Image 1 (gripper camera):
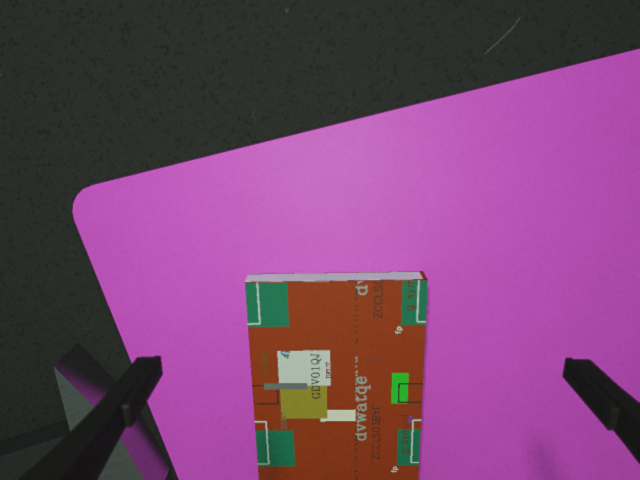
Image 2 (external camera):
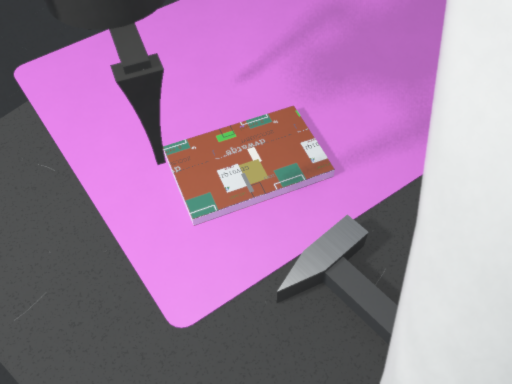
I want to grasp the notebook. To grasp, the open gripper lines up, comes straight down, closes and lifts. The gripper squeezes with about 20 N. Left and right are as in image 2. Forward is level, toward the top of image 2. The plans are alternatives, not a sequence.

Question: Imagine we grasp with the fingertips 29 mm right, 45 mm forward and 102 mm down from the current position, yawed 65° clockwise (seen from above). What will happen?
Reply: It slips out as the fingers close.

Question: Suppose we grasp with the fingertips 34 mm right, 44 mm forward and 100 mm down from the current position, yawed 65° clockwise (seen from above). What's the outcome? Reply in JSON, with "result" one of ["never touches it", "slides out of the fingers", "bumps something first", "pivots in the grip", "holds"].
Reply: {"result": "slides out of the fingers"}

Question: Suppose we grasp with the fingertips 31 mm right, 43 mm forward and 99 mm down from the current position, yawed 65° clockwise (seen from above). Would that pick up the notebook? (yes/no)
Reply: no
